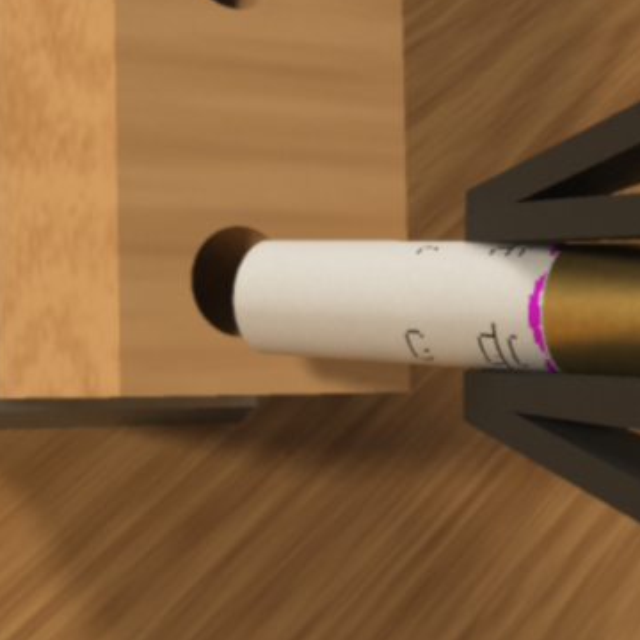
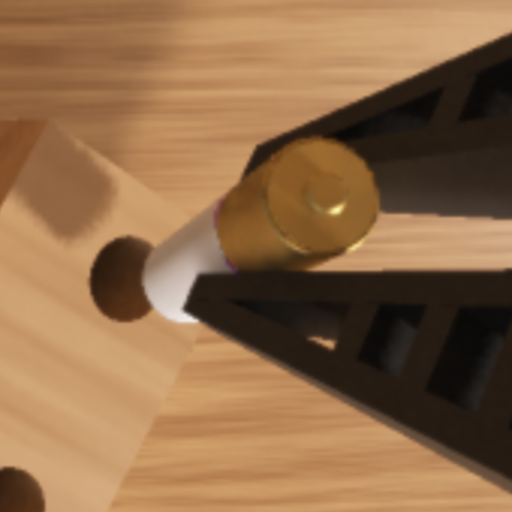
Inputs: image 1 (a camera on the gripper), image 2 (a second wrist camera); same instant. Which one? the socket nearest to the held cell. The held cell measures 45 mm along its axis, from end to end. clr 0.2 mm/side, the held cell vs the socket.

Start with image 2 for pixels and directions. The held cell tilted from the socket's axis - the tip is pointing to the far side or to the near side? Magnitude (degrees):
far side, 21°

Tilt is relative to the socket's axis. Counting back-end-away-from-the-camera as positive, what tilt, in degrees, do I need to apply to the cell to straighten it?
21 degrees

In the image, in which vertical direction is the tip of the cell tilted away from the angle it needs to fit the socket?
Down

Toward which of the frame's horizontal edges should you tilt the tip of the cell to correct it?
Toward the top edge

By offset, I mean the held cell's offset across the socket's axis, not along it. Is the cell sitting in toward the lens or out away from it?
out

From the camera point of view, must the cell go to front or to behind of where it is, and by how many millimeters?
To front, 3 mm

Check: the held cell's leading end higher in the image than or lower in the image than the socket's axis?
higher

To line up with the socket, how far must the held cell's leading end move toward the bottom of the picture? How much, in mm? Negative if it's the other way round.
+1
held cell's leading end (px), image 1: x=265, y=297
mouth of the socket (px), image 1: x=240, y=281
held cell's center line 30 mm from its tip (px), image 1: x=567, y=308
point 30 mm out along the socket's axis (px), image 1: x=420, y=254
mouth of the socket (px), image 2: x=127, y=279
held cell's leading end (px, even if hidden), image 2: x=185, y=279
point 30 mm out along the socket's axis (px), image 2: x=278, y=310
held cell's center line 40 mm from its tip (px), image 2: x=305, y=206
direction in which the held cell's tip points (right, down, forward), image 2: [-0.10, 0.17, 0.98]
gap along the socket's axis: 9 mm
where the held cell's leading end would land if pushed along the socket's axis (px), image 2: x=147, y=272
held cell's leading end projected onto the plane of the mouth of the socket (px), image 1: x=222, y=302

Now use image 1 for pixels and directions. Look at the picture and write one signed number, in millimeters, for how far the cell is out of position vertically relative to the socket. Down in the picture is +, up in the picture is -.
+2 mm

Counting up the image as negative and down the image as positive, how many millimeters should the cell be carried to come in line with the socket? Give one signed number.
-2 mm

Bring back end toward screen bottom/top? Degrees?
Toward screen top, 8°

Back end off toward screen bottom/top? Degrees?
Toward screen bottom, 8°
